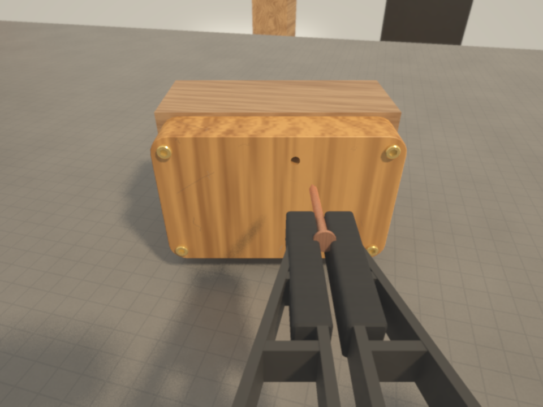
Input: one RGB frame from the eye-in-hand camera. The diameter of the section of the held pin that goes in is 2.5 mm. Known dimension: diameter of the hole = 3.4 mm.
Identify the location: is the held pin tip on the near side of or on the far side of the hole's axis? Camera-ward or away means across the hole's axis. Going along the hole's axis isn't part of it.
Near side
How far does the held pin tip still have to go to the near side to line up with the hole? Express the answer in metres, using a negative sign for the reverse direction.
-0.001
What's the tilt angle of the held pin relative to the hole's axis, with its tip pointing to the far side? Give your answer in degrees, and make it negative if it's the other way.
9
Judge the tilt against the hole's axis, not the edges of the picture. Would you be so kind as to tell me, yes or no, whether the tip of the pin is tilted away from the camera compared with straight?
Yes
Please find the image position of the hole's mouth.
(295, 160)
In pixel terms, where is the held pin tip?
(312, 184)
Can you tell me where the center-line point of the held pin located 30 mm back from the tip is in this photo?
(322, 232)
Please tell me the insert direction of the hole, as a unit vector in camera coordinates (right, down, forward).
[0.00, -0.58, 0.82]
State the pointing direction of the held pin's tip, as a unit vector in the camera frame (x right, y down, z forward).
[0.02, -0.44, 0.90]
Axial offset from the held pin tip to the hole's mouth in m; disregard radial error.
0.018 m
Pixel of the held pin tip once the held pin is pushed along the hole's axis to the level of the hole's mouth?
(307, 157)
